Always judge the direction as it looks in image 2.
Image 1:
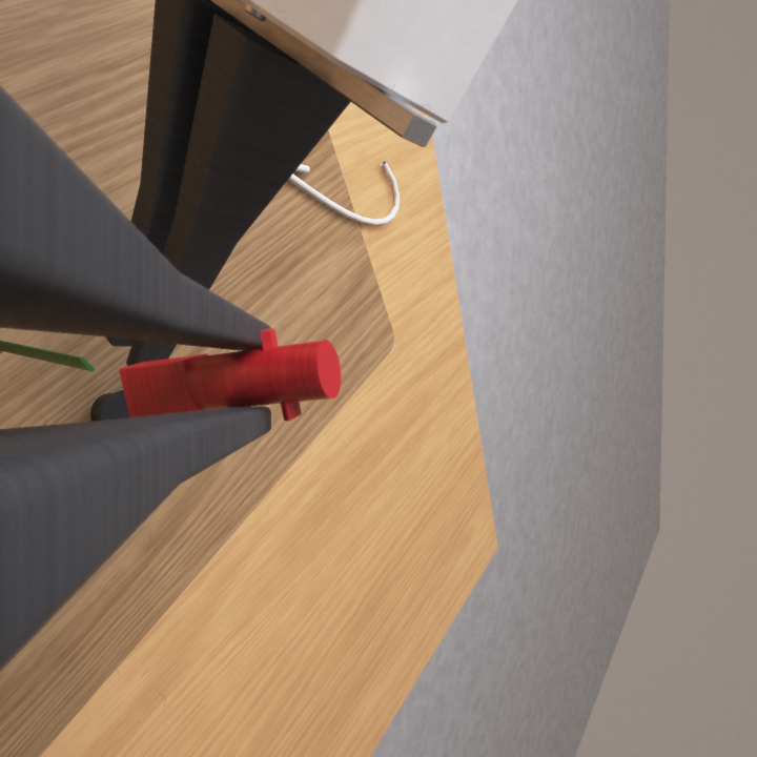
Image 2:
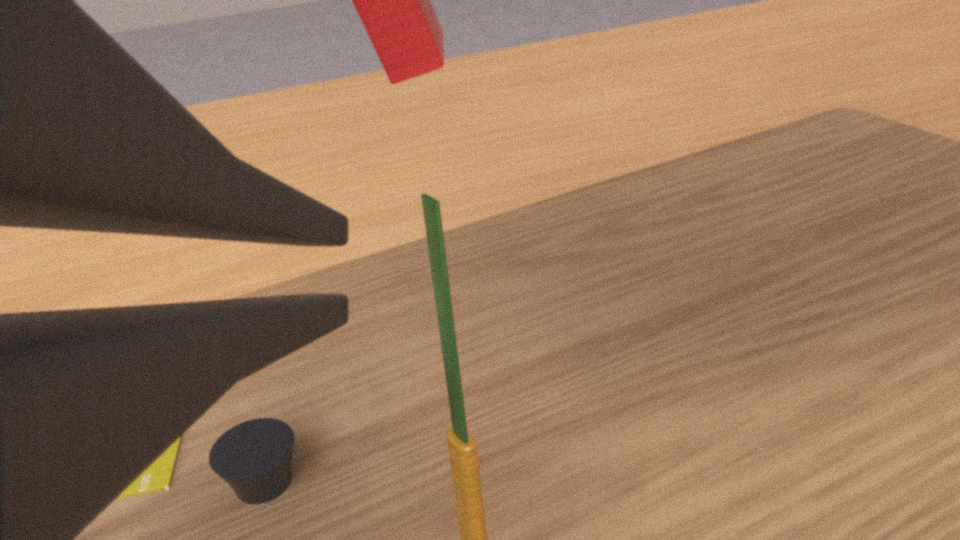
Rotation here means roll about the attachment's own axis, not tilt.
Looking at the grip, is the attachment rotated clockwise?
no
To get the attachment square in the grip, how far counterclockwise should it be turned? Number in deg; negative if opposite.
-12
